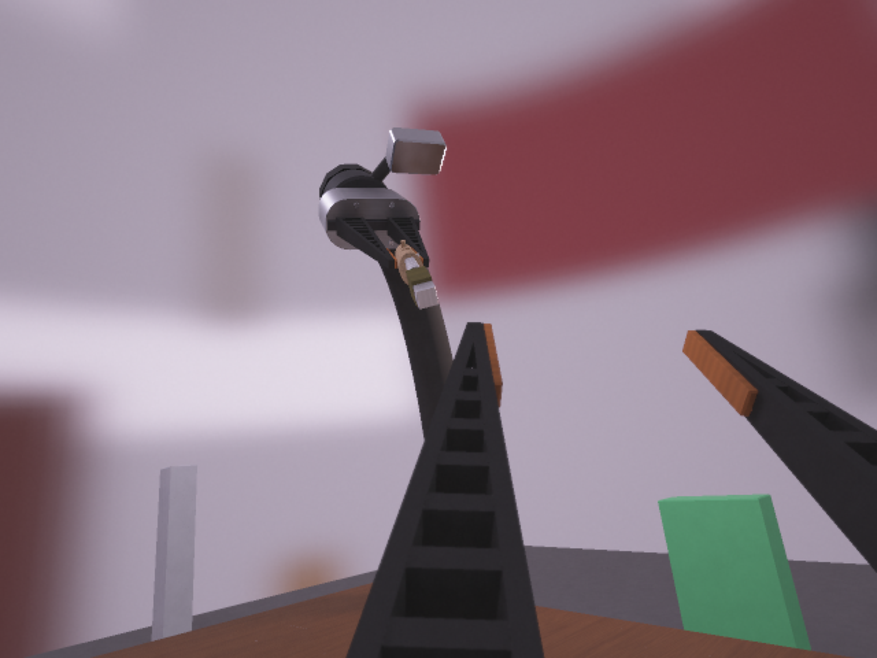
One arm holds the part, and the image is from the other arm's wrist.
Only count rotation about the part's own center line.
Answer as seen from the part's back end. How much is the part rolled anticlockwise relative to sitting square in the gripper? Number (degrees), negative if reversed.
-15
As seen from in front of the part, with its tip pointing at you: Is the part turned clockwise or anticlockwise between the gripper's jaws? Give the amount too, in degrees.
Anticlockwise, 15°
